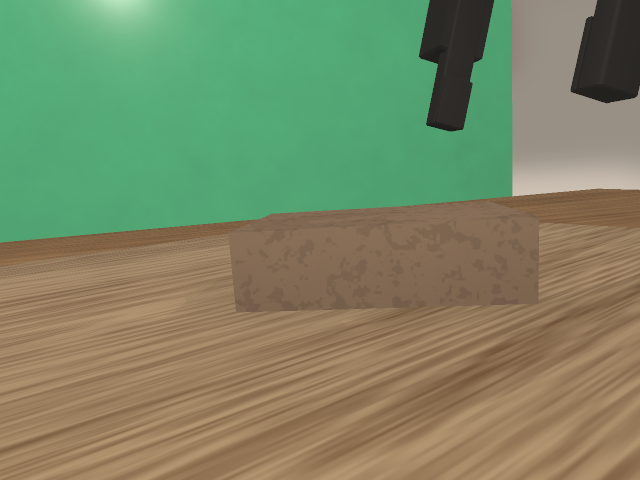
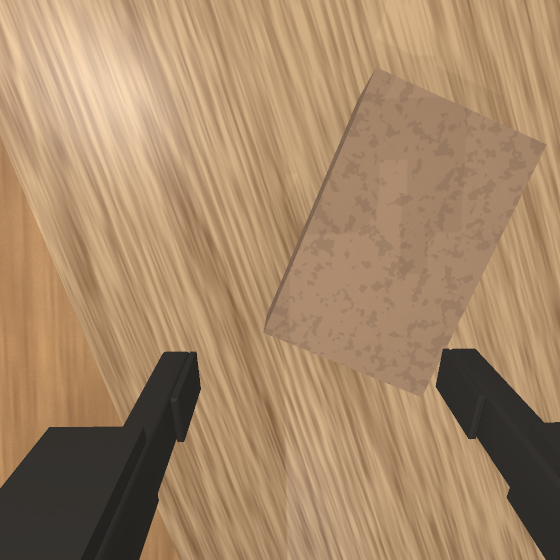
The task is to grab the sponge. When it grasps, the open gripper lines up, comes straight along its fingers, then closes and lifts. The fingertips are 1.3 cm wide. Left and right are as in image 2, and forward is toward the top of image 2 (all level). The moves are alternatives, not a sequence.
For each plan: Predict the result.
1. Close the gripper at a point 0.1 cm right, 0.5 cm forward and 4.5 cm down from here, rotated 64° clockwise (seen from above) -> It slips out as the fingers close.
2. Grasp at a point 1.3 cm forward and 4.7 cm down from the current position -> A finger hits the sponge on the way in.
